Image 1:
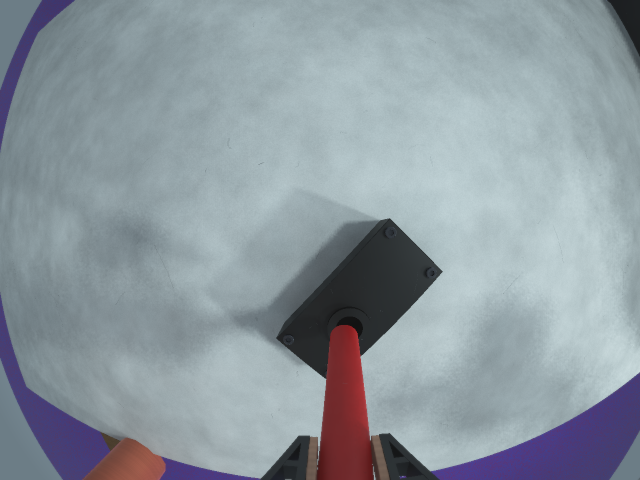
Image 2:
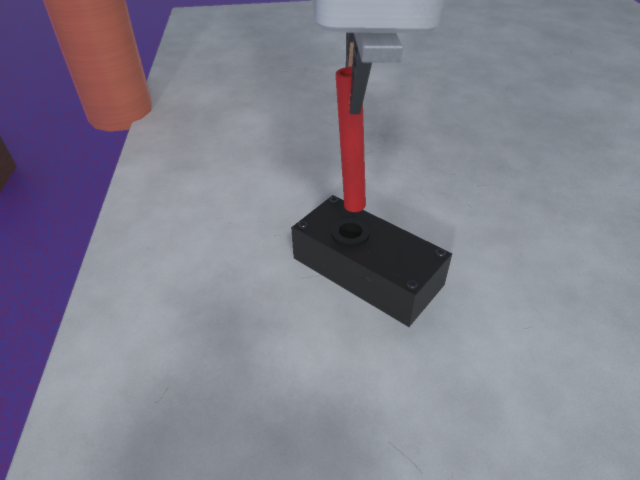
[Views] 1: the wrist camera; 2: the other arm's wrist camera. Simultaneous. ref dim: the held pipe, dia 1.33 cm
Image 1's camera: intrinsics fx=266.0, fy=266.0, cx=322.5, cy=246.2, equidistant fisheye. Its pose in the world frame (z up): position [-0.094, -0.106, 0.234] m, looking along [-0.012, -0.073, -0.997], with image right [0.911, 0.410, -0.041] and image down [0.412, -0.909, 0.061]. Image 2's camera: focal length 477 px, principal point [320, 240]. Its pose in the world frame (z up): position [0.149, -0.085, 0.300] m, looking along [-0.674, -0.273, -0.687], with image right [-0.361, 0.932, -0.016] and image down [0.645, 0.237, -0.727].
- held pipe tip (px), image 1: [344, 337]
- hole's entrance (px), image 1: [349, 329]
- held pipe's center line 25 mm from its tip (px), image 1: [344, 364]
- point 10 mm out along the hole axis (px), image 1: [350, 336]
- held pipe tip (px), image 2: [355, 205]
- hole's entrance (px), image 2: [350, 230]
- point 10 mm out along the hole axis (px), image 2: [351, 218]
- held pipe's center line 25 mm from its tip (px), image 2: [353, 171]
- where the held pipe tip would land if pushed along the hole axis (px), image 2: [354, 226]
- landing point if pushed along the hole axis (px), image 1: [342, 324]
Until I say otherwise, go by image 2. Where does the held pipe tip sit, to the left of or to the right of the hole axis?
right
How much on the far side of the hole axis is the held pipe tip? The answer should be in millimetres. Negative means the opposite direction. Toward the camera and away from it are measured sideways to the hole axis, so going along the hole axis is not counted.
3.9
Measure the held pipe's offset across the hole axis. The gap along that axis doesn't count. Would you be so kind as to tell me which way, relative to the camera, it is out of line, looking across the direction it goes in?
Away from the camera
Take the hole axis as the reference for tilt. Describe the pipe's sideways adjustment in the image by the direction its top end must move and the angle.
Right, 4°
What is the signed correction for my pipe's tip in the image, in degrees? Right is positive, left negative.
-4°
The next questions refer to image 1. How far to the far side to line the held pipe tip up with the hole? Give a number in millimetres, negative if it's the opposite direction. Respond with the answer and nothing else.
3.1
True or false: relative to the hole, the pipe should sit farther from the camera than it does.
True
